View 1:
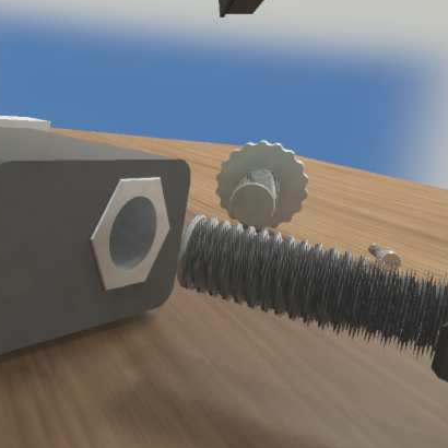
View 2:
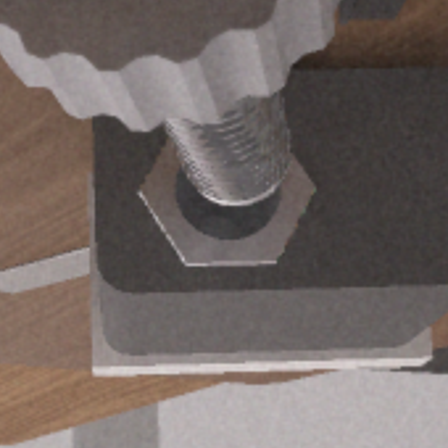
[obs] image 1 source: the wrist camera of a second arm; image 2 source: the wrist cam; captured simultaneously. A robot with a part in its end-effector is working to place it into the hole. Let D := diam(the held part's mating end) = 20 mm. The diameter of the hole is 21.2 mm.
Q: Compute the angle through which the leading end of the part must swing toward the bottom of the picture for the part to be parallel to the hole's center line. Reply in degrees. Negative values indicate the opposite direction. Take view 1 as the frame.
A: -2.5
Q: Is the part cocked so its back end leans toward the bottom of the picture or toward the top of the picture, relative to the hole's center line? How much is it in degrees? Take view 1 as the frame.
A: 2.5° up
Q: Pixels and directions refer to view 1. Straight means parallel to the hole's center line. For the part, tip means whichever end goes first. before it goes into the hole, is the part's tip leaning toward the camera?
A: yes
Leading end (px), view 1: (190, 250)
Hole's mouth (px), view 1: (134, 233)
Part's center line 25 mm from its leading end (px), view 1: (290, 277)
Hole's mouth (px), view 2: (227, 188)
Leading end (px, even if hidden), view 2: (238, 156)
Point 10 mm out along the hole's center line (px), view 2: (232, 171)
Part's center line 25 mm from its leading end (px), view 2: (219, 100)
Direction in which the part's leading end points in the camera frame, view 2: [0.20, 0.22, 0.95]
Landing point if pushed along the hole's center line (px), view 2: (229, 190)
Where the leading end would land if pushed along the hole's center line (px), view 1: (133, 232)
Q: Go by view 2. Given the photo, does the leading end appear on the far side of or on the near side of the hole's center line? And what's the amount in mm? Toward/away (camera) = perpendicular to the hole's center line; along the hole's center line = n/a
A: 0.3 mm to the near side
